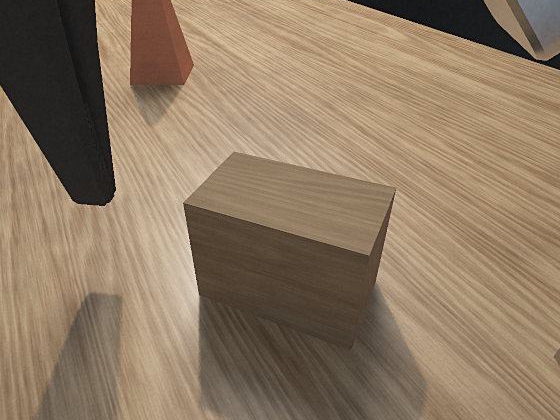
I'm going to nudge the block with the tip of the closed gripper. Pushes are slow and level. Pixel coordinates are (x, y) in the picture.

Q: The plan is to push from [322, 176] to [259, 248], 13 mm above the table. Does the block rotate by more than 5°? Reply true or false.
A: true
